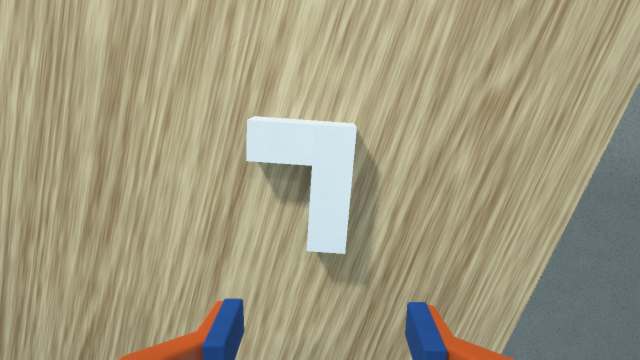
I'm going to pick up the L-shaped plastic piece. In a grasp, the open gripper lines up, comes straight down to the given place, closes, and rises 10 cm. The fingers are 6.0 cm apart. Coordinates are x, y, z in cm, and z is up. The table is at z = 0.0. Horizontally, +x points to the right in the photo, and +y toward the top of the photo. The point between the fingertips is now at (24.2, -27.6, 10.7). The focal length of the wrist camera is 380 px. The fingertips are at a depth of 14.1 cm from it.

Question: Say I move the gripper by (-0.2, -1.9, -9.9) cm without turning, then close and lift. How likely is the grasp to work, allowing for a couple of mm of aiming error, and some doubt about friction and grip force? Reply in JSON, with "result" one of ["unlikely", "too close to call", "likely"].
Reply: {"result": "too close to call"}
